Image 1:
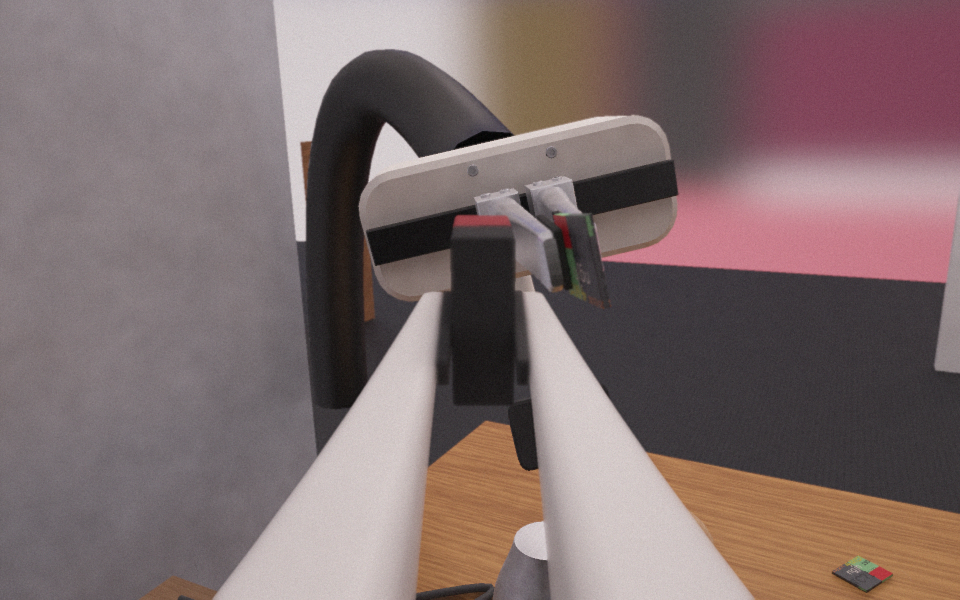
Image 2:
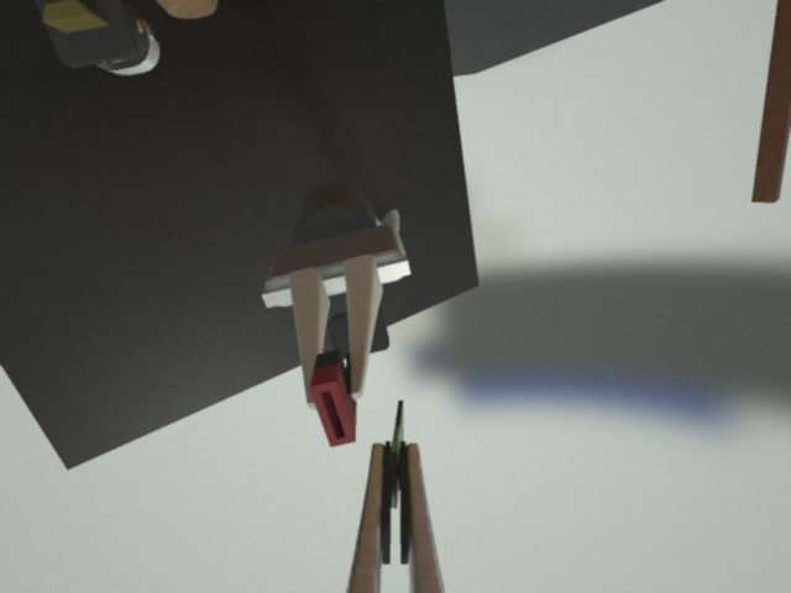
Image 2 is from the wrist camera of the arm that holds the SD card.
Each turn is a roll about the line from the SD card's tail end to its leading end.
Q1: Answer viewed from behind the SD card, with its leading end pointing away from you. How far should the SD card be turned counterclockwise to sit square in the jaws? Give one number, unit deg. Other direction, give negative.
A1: 0

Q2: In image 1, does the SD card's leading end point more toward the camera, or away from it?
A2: Toward

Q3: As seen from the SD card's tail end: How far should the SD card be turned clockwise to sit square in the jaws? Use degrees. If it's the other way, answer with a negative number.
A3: 0
